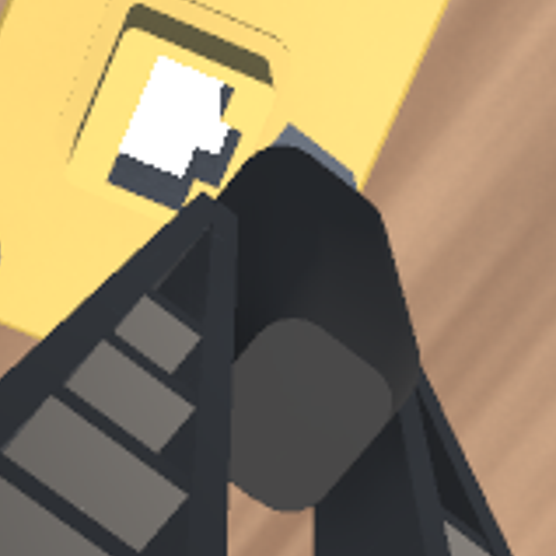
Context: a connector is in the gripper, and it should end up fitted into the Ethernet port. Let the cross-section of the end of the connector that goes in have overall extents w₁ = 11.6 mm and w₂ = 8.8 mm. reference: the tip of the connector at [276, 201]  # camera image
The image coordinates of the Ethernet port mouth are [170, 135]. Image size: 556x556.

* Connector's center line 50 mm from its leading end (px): [289, 401]
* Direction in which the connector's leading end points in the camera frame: [-0.01, -0.26, 0.96]
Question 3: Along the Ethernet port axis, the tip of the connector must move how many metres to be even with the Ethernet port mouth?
Can't tell exactly when looking along the axis: about 0.0010 to 0.0200 m. A look from the side would help.
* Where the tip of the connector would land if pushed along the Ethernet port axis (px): [270, 165]
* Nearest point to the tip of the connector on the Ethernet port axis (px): [167, 169]
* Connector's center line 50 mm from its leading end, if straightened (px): [307, 396]
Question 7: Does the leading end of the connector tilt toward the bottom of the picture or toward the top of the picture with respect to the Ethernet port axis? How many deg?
Up, 0.3 degrees
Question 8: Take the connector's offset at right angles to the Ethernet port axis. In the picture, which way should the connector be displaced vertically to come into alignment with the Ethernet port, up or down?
Up
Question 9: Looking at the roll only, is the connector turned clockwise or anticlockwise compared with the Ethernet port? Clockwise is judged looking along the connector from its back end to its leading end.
Clockwise
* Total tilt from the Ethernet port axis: 1.2 degrees
